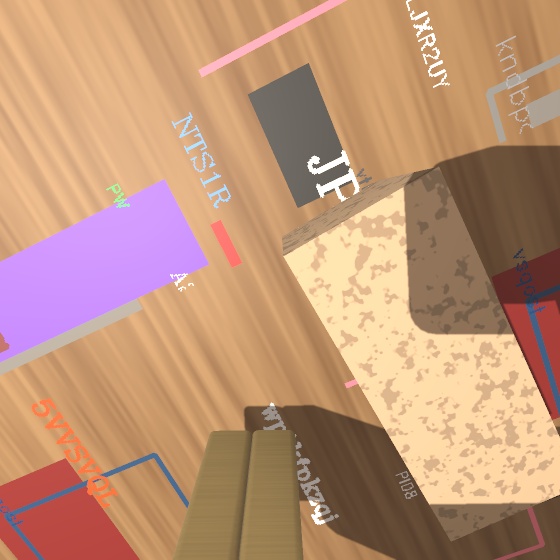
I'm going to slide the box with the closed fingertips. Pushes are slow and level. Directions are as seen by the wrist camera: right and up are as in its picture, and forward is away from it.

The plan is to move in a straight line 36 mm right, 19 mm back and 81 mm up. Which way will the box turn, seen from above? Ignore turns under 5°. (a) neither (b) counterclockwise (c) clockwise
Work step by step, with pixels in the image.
The push goes from [253, 443] to [387, 166].
In the image, it goes mostly up.
The center of mass is at [411, 344]. Projected to the push's height, it's at [406, 339].
The push's line passes left of the center of mass.
Pushing up, left of the center of mass, turns it clockwise.
Answer: c

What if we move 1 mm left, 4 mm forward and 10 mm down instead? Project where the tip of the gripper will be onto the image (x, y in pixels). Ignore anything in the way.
[250, 467]
